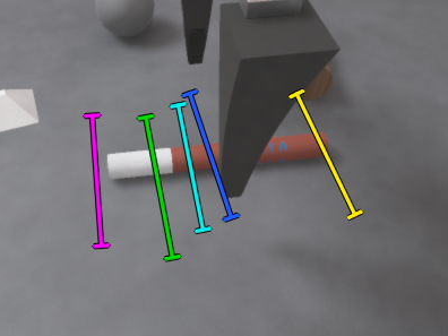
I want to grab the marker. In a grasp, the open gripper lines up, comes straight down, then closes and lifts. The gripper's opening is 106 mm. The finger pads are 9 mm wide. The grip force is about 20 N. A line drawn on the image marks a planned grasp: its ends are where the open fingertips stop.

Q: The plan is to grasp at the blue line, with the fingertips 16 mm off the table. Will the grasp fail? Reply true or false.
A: true
